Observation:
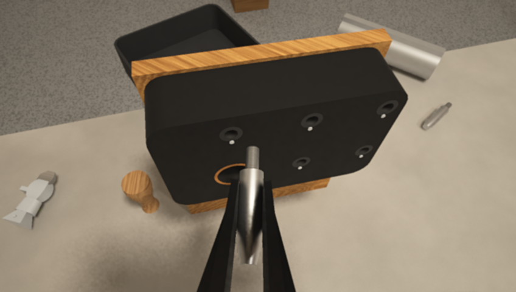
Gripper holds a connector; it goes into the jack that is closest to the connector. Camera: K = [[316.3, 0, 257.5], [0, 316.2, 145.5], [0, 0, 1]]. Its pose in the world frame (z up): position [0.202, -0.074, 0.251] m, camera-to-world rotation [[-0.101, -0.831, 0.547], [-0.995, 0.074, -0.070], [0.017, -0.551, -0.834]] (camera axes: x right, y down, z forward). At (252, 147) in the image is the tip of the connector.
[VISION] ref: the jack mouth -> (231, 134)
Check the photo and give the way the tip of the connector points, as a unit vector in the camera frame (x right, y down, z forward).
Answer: [0.03, -0.91, 0.42]
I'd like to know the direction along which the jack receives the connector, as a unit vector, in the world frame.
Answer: [0.99, 0.12, 0.00]
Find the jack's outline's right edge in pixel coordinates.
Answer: (237, 132)
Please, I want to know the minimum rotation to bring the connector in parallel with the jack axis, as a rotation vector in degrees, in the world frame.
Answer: [-1, 9, 14]
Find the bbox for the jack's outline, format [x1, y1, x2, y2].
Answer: [224, 129, 237, 138]
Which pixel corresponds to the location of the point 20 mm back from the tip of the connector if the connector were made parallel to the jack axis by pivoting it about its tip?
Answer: (263, 190)
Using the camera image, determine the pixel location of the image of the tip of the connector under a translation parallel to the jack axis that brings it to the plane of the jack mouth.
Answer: (248, 132)
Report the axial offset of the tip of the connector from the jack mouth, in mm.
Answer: 8
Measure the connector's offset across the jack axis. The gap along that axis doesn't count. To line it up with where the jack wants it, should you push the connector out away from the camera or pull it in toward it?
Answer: Pull in
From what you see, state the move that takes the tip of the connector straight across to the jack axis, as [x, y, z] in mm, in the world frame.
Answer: [-0.9, 7.6, 0.8]
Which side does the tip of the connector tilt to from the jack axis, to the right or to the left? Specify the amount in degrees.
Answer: 15 deg right
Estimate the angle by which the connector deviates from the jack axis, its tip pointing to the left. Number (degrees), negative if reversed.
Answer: -15
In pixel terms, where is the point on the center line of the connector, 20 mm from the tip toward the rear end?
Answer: (250, 194)
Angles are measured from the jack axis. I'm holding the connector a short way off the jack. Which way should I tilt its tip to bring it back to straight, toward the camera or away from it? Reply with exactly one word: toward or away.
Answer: away
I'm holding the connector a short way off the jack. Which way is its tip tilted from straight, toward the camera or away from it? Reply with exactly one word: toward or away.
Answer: toward
